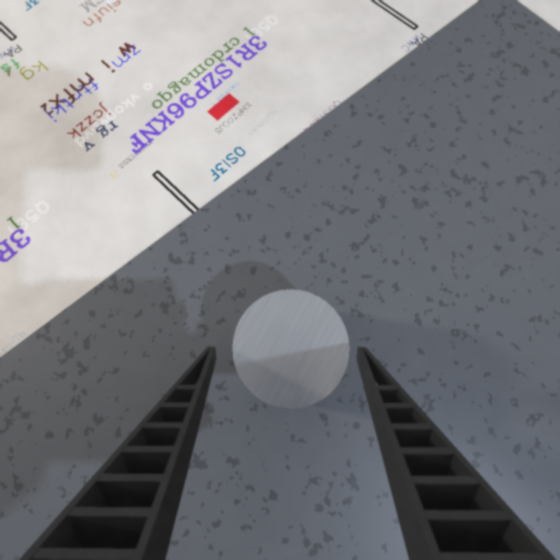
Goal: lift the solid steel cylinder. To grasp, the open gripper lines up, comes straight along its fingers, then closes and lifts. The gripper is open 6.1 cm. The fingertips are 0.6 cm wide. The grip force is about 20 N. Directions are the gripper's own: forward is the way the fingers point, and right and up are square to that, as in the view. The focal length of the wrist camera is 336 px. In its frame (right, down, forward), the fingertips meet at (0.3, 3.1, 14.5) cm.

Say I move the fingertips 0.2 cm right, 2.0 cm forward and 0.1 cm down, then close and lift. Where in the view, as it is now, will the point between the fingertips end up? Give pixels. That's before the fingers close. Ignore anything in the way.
(289, 328)

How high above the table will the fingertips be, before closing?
2.5 cm

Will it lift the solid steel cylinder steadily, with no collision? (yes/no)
yes
